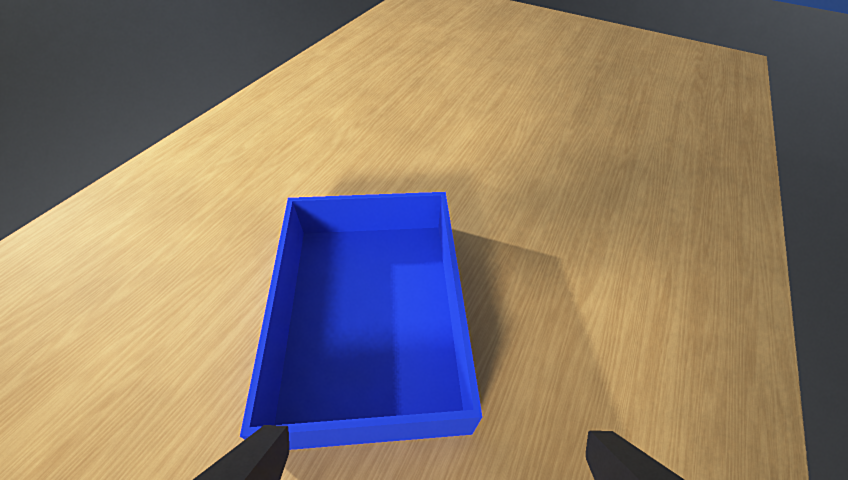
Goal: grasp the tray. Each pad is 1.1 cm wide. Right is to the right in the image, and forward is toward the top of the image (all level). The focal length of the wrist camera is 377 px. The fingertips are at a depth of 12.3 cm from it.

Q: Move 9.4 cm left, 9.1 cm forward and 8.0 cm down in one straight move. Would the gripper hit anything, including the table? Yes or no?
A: No

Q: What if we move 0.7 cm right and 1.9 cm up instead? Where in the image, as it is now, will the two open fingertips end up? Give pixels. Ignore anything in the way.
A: (296, 424) and (633, 430)

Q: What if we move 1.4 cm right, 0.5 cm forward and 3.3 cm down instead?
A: (347, 443) and (587, 447)

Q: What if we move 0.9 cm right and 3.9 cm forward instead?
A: (334, 327) and (582, 332)

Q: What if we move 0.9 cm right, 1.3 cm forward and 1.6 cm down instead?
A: (331, 410) and (586, 414)

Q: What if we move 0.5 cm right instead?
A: (303, 438) and (600, 443)

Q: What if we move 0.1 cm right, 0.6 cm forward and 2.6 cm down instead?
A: (311, 434) and (559, 438)

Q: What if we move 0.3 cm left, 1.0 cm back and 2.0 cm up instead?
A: (251, 462) and (611, 468)

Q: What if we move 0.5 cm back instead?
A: (285, 455) and (590, 459)
